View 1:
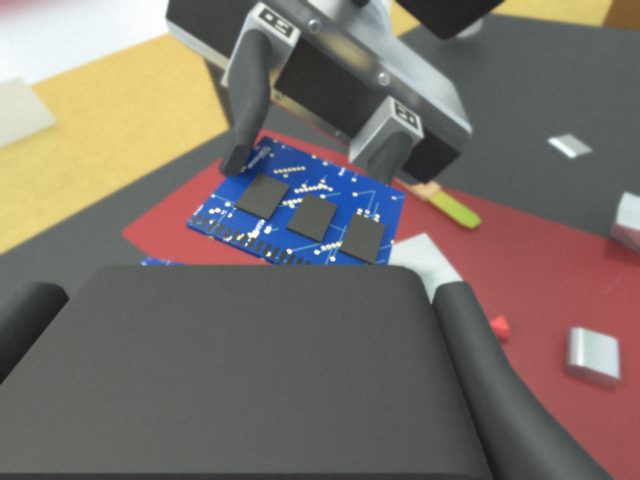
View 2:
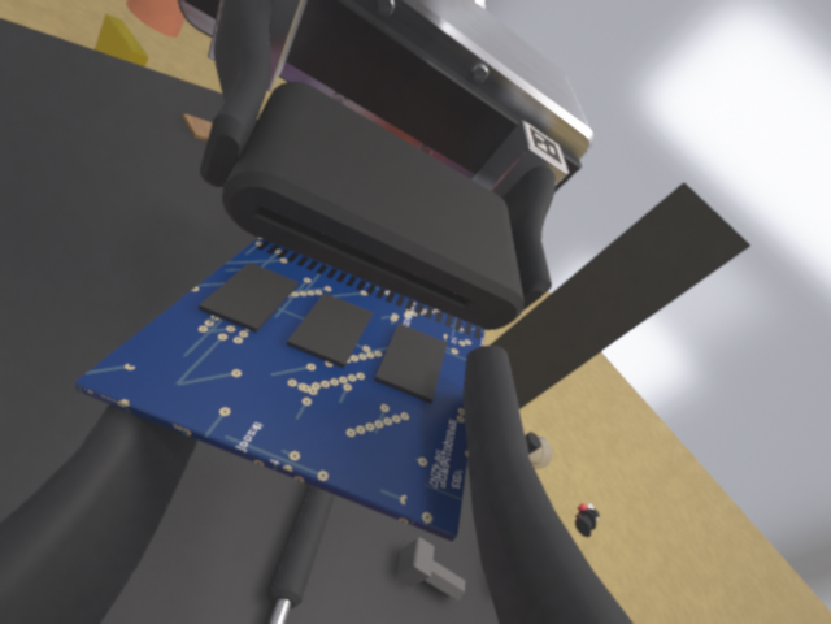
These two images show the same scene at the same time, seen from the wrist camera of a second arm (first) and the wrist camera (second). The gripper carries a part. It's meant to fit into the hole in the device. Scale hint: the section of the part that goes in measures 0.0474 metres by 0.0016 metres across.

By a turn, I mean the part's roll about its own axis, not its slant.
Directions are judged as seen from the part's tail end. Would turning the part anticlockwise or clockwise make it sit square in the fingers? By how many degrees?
19° anticlockwise
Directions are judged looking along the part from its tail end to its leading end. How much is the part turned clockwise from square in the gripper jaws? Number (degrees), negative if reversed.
19
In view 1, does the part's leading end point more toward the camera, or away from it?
toward
